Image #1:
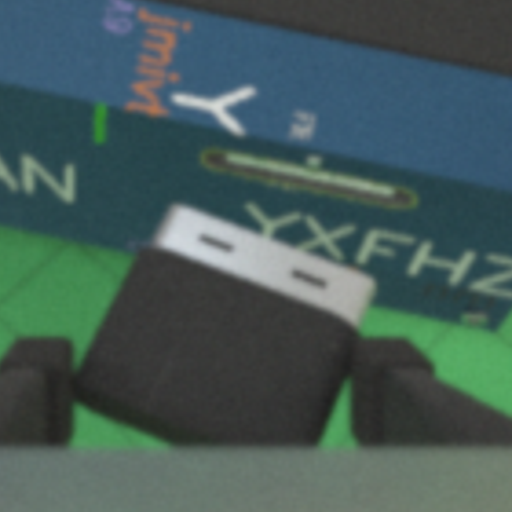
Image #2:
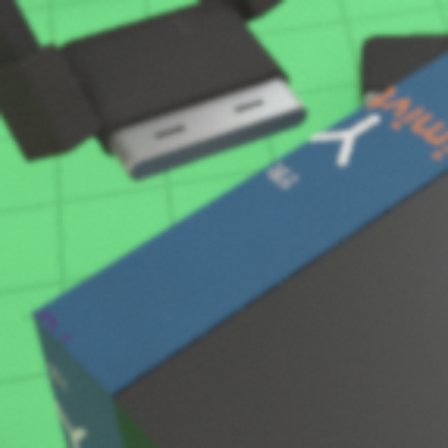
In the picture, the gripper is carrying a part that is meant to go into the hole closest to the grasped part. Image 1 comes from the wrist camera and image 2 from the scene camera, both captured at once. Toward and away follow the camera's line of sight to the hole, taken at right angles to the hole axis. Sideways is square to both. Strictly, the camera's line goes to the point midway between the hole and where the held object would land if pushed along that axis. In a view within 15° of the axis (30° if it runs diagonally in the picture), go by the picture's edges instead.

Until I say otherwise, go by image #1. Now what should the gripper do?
Swing the part's rear end 12° to the right, pivoting on its leading end. Turn it 4° clockwise, as seen from its rear end. Move the part 3.6 mm to the right and 2.9 mm further from the camera. Then slide it straight in.
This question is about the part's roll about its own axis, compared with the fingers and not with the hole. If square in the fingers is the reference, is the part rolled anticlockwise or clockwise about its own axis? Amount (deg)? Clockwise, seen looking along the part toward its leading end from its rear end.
0°
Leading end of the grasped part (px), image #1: x=271, y=247
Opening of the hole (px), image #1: x=308, y=179
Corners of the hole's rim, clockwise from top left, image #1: x=207, y=148, x=415, y=192, x=407, y=209, x=204, y=165
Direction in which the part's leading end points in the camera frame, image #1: [0.40, -0.81, 0.43]
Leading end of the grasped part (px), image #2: x=220, y=143
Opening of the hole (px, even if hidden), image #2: x=258, y=211
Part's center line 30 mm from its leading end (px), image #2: x=150, y=47
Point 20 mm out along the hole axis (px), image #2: x=185, y=151
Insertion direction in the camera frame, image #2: [0.66, 0.43, -0.61]
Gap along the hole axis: 14.7 mm
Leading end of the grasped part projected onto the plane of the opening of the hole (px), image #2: x=275, y=188
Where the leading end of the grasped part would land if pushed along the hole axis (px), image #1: x=287, y=165
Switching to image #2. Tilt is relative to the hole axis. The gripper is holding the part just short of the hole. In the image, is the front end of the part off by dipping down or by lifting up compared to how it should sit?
down
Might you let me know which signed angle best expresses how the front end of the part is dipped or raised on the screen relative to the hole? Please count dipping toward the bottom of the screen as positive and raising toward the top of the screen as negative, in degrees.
+11°
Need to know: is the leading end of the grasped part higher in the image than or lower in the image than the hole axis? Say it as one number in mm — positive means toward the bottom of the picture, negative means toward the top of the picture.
-4.6
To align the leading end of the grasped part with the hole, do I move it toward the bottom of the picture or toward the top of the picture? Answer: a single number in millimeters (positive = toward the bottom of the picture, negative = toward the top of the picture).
4.6
